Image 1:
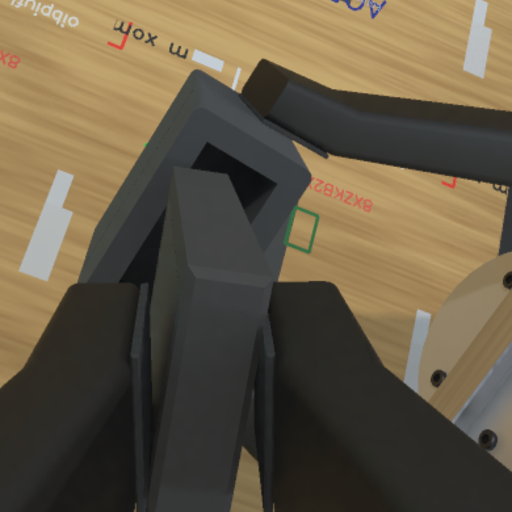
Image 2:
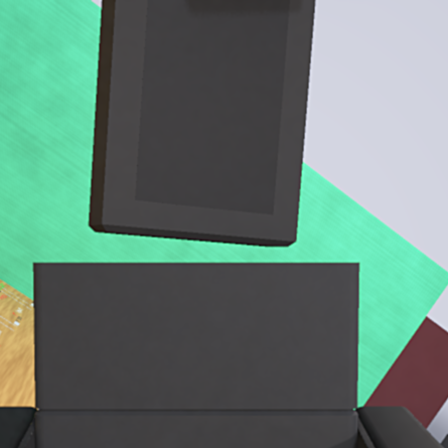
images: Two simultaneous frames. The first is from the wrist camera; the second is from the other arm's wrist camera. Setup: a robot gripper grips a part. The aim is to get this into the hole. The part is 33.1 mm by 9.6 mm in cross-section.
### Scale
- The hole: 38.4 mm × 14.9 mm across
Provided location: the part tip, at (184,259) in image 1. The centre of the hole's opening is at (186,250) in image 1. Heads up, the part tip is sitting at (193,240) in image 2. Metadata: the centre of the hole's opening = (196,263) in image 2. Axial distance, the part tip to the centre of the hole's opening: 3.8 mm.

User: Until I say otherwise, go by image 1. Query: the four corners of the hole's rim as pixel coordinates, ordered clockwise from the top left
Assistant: (207,141), (277,183), (166,352), (98,314)
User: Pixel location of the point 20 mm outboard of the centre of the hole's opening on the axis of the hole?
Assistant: (186,294)
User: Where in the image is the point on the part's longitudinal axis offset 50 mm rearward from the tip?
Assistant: (202,391)
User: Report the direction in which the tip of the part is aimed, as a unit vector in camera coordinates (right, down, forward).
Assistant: [-0.04, -0.16, 0.99]
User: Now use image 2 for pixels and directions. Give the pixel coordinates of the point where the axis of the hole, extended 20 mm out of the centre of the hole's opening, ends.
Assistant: (196,140)
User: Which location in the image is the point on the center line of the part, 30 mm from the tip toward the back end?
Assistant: (206,53)
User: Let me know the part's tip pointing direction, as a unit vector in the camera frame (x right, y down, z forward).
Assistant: [-0.07, 1.00, 0.06]
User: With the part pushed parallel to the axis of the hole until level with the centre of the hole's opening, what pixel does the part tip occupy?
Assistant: (193,263)
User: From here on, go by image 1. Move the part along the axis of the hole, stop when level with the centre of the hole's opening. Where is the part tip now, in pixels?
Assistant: (184,251)
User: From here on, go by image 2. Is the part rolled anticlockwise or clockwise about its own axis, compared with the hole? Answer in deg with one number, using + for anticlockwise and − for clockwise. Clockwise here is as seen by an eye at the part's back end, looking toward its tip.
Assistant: +22
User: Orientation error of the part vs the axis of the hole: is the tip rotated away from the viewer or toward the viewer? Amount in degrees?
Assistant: 0 deg
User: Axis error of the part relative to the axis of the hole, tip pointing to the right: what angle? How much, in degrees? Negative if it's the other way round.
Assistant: -4
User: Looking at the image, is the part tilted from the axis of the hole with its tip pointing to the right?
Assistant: no
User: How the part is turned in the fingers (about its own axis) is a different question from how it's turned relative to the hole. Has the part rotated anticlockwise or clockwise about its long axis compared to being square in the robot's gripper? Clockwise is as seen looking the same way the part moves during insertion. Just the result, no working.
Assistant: clockwise
